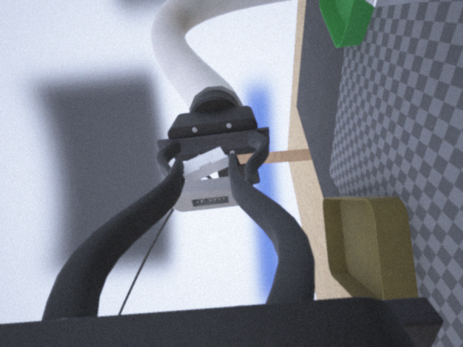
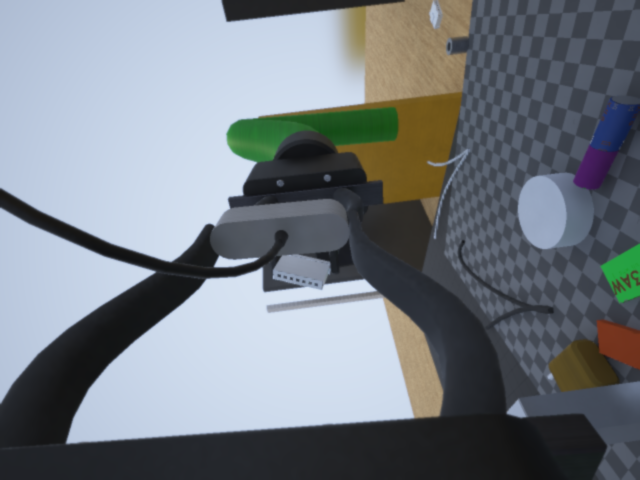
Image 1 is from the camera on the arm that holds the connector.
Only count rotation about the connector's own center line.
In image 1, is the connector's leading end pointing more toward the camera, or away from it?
away

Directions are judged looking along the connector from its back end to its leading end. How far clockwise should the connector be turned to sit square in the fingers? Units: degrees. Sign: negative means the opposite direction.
13

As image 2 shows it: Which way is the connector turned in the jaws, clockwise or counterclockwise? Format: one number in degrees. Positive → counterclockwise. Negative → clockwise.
-13
